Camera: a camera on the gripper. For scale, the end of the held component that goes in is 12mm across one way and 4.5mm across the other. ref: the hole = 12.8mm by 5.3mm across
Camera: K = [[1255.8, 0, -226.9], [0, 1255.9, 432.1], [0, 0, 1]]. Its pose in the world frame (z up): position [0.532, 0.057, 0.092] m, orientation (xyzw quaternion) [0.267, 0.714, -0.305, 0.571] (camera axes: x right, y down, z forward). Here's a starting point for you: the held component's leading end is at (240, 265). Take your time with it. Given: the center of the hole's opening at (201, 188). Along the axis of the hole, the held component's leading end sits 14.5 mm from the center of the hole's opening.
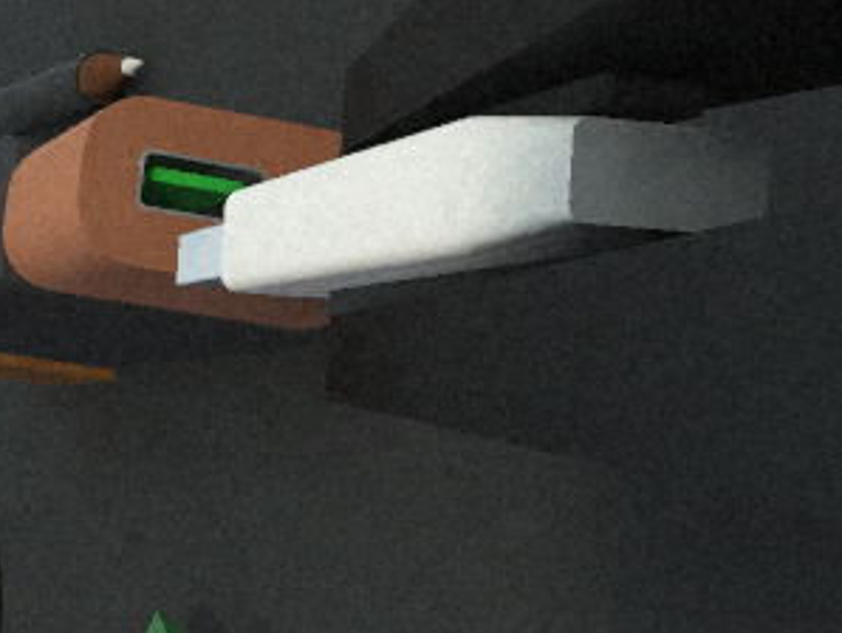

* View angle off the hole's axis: 30°
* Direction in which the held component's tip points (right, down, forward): [-0.16, -0.02, 0.99]
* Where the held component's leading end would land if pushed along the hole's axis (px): (163, 284)
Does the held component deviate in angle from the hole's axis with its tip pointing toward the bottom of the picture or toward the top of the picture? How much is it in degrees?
Up, 1°
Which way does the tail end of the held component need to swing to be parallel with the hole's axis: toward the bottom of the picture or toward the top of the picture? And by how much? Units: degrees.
Up, 1°
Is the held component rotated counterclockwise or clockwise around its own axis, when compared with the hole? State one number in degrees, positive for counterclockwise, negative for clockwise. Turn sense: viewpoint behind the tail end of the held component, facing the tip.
5
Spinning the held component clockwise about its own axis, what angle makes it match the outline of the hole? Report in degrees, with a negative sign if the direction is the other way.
5
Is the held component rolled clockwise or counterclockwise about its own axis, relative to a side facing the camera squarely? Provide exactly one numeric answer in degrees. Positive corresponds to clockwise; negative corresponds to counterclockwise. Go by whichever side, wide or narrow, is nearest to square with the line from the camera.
15
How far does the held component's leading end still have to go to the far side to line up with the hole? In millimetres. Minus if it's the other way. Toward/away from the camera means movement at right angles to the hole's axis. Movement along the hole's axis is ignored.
7.0
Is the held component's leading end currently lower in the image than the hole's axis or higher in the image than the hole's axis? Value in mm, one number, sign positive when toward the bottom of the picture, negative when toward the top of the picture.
7.9
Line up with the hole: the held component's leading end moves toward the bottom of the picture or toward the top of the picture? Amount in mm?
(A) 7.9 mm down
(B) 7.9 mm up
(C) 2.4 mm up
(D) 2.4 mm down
B
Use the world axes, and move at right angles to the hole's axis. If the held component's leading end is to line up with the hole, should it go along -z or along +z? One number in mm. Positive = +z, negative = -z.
-2.9
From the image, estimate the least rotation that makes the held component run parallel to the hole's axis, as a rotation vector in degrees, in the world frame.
[0, 0, 2]
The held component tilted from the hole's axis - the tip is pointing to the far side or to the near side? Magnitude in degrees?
Far side, 1°
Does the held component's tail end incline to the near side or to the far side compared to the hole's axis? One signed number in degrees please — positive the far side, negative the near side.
-1
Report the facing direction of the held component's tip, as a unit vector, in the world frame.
[0.66, -0.75, 0.00]
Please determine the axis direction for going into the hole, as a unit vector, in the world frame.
[0.68, -0.73, 0.00]
